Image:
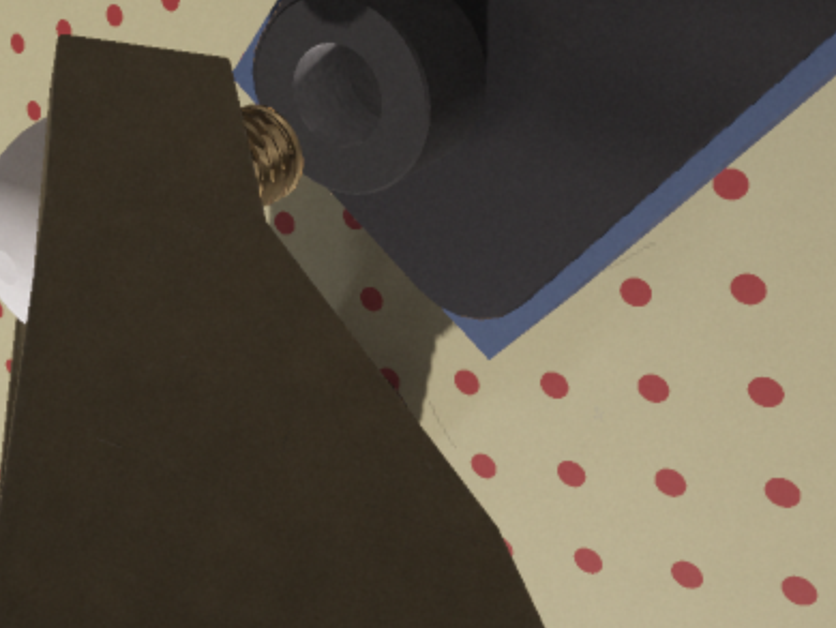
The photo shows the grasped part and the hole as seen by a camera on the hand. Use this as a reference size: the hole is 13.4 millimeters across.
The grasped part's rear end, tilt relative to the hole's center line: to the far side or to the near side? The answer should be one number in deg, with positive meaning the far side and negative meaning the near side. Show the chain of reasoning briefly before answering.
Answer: If it were straight, the grasped part would be seen about 44° from end-on
It's seen about 43° from end-on
Its rear end leans 44 - 43 = 1° to the near side, so its leading end points to the far side
So: -1

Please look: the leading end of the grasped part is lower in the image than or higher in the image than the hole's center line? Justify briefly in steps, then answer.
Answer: Leading end at (265, 151), hole at (335, 96)
Gap along the axis ≈ 14.4 mm
Pushed straight in, it lands at (338, 118)
Its miss has a component of 21.4 px toward the bottom of the picture
Scale that way ≈ 8.02 px/mm
Offset = 21.4 / 8.02 = 2.7 mm
So: Lower

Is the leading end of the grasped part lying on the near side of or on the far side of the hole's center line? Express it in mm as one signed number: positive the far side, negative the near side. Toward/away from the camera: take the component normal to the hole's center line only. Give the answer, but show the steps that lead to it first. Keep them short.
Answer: Leading end at (265, 151), hole at (335, 96)
Gap along the axis ≈ 14.4 mm
Pushed straight in, it lands at (338, 118)
Its miss has a component of 6.5 px to the far side
Scale that way ≈ 6.33 px/mm
Offset = 6.5 / 6.33 = 1.0 mm
So: 1.0

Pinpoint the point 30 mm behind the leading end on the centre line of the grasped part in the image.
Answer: (75, 236)

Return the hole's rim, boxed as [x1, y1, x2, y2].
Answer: [293, 43, 381, 147]

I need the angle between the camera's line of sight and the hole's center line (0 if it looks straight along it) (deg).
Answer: 39°

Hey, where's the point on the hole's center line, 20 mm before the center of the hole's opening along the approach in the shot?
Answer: (230, 141)

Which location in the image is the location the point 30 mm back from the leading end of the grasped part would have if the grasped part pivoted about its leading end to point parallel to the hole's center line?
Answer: (74, 237)

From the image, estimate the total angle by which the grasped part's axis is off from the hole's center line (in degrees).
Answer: 0°
